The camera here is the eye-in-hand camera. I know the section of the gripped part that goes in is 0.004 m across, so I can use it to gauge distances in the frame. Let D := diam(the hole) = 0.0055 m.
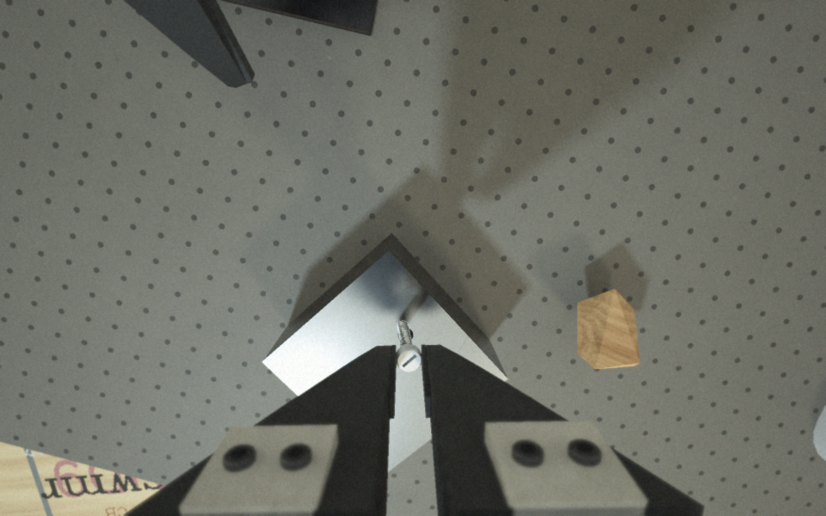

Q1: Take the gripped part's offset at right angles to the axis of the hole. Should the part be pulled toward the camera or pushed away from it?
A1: pushed
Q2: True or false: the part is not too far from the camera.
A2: True
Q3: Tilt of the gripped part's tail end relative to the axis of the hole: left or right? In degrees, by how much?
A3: right, 4.7°
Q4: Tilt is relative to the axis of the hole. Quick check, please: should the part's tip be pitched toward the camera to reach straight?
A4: No
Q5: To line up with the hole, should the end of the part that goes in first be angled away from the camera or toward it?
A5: away
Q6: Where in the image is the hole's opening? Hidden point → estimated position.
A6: (405, 335)
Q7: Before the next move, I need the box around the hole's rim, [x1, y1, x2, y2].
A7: [397, 327, 413, 342]
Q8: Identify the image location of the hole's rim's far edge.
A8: (405, 342)
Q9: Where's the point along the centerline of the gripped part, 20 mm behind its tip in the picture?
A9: (407, 353)
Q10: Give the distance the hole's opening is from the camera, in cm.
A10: 15.3 cm
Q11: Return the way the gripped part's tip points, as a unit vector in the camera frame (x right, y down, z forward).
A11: [-0.08, -0.26, 0.96]
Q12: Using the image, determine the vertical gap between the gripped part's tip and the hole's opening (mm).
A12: 1.8 mm
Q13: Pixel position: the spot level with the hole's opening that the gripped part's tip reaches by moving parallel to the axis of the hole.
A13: (402, 323)
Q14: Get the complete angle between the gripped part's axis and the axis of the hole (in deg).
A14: 5.2°
